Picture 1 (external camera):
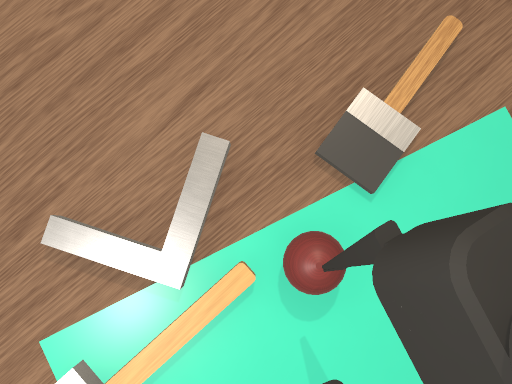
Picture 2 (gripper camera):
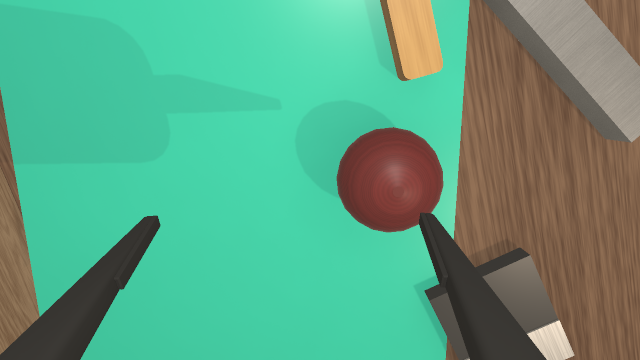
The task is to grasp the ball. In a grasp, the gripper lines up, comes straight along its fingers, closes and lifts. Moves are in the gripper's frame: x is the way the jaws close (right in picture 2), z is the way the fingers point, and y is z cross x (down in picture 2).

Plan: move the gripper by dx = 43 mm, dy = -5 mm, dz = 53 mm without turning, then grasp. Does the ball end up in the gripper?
No

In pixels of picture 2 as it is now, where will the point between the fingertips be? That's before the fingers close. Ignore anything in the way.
(392, 137)

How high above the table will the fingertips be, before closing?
42 mm

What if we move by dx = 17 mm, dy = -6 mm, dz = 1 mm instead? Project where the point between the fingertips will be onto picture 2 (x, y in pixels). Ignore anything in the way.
(336, 202)

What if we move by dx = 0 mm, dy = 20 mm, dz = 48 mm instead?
(299, 191)
